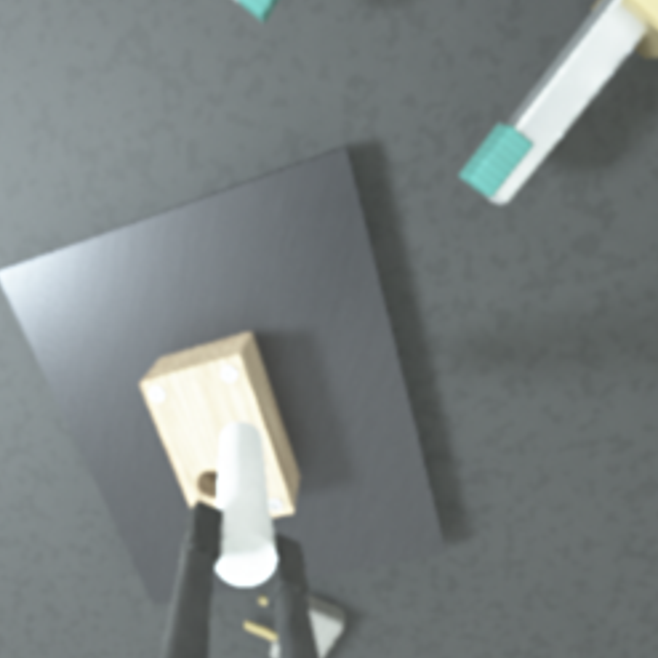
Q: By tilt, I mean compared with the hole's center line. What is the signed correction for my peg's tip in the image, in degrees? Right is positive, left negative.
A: 7°

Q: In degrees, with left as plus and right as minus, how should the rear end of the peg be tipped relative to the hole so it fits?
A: +7°

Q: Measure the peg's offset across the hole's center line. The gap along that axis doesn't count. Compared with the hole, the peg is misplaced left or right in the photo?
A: Right

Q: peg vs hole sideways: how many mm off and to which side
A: 4.0 mm, right

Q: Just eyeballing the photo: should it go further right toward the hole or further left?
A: It should go further left.

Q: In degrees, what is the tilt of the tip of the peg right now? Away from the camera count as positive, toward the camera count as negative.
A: +7°

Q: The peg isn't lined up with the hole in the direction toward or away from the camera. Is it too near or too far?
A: Too near

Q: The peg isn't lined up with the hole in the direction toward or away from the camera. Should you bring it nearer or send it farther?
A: Farther
